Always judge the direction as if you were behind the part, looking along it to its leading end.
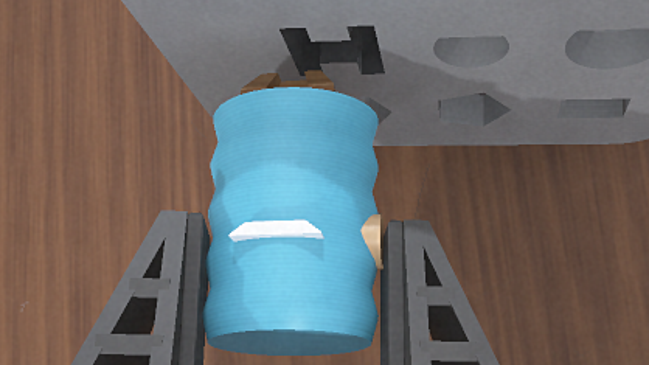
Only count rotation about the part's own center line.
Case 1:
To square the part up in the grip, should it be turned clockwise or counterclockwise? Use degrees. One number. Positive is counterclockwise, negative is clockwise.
-12
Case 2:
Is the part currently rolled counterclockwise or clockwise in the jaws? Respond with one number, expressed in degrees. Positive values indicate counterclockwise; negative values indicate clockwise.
12
